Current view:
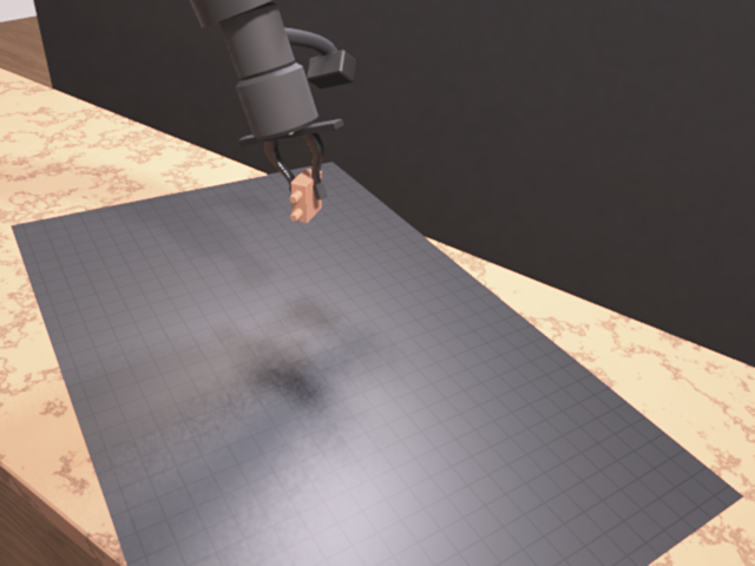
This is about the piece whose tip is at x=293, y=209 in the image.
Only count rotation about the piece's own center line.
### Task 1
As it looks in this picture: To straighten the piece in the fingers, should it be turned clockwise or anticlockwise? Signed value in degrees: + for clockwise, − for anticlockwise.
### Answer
-24
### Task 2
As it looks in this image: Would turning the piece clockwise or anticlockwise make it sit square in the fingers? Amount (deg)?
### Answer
24° anticlockwise
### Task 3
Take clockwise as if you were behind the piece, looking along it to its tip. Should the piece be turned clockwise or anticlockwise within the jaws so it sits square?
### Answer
clockwise
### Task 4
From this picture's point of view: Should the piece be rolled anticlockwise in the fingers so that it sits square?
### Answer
yes
